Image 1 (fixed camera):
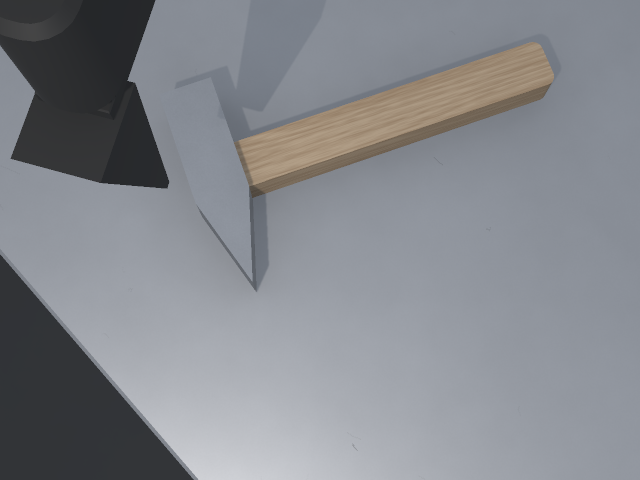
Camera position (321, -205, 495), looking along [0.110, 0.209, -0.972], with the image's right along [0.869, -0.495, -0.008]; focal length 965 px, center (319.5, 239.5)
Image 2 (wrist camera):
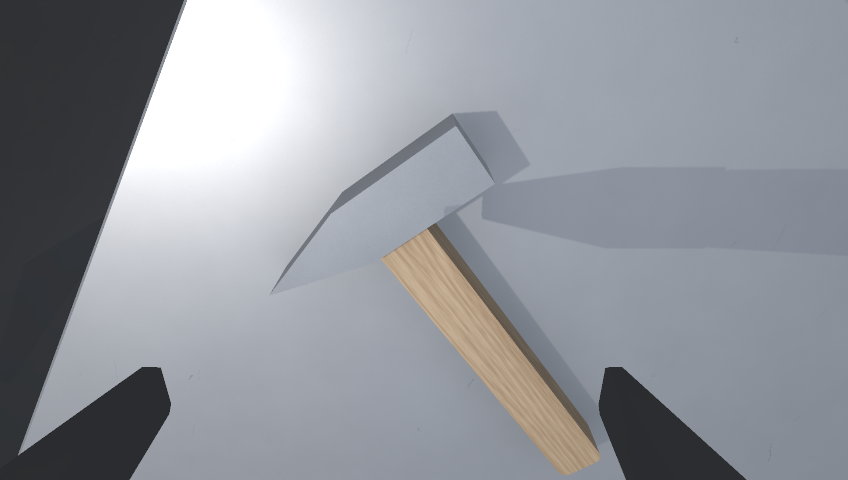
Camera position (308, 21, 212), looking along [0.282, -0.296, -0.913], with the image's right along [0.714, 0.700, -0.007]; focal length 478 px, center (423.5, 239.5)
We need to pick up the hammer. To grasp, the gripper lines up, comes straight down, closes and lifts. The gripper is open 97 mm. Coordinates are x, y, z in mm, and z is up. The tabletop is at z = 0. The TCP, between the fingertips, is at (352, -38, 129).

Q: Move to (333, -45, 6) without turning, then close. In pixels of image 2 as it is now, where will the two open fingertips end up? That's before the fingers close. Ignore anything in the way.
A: (255, 183) and (471, 182)

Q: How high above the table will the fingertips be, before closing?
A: 6 mm

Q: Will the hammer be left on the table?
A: Yes.

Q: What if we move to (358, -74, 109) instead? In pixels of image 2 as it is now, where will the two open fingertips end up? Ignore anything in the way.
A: (149, 417) and (488, 418)

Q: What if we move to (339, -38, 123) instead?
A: (126, 333) and (555, 333)
